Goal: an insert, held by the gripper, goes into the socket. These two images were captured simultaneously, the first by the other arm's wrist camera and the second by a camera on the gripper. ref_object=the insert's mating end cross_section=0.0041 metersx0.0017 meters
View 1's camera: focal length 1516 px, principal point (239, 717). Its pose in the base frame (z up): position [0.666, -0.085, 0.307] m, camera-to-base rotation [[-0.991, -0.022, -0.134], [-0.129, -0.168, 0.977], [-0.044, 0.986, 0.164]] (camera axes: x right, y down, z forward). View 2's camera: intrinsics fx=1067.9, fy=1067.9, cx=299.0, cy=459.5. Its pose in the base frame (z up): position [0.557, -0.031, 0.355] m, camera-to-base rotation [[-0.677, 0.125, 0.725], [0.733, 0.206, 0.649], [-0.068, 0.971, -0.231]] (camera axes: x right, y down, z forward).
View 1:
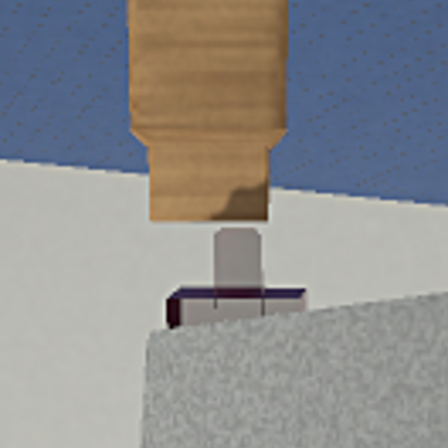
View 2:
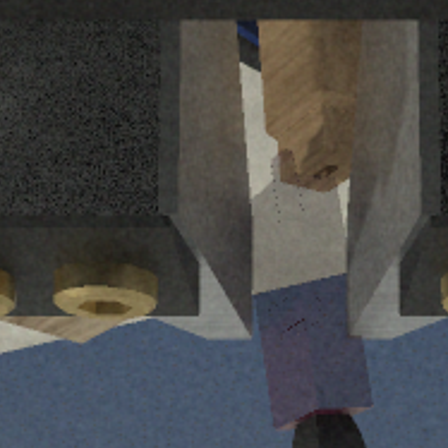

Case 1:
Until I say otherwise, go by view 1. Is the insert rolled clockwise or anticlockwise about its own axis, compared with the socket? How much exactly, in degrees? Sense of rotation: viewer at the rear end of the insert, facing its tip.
Anticlockwise, 7 deg

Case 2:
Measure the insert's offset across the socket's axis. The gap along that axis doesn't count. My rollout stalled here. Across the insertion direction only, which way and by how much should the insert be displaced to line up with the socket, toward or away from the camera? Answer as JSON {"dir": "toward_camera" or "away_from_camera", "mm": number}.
{"dir": "away_from_camera", "mm": 9}

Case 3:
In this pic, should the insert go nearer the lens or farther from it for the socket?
Farther

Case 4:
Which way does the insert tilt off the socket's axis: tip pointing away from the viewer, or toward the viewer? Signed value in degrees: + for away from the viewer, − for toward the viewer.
-5

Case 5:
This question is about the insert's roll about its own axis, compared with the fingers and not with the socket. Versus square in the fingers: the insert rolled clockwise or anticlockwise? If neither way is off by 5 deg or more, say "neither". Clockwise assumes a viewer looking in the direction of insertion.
Clockwise

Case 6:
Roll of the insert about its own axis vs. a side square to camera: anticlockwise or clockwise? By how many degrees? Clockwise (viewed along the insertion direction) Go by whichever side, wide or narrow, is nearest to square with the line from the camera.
Unclear from this view: probably between 1 deg clockwise and 32 deg anticlockwise. I'd look again from closer, or from another side.

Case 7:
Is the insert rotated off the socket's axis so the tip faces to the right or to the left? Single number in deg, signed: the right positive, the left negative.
-1

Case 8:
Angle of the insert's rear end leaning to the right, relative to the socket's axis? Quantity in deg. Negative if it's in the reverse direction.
1
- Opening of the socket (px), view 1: (209, 221)
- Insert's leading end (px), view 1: (237, 230)
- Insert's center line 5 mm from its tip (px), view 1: (238, 292)
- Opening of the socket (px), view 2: (325, 172)
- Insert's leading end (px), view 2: (281, 155)
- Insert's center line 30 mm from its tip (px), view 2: (317, 387)
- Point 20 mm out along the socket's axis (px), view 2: (337, 316)
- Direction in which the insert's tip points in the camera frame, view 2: [-0.15, -0.98, 0.14]
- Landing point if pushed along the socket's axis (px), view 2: (281, 149)
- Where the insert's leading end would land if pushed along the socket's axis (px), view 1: (237, 220)

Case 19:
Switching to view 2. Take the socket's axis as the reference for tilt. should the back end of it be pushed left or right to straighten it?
left

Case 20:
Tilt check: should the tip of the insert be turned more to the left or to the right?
right

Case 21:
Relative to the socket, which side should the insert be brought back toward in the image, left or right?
Right

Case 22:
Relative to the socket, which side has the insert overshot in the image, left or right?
Left
